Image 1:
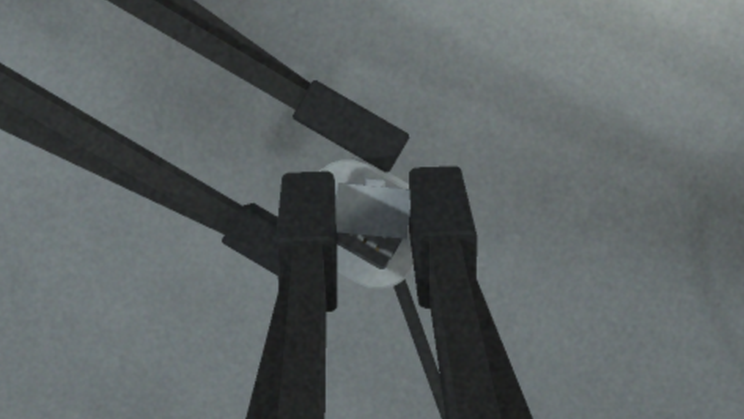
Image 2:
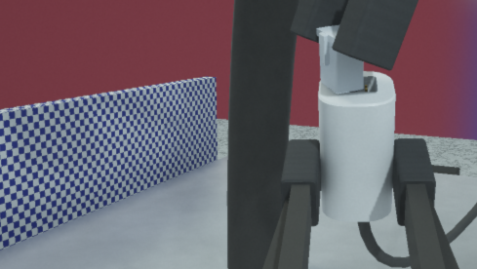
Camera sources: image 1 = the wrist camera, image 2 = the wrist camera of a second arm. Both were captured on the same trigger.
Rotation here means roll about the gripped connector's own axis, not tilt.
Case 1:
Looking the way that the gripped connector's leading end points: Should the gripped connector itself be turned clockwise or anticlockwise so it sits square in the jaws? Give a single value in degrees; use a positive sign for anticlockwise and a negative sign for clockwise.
7.6

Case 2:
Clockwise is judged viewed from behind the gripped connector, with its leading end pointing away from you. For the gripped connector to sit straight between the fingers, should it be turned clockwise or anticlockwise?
Anticlockwise

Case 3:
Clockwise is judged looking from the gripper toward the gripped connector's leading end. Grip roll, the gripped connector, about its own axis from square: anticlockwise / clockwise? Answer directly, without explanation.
Clockwise

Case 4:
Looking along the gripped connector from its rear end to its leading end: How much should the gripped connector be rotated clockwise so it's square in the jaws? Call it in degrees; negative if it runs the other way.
-7.6
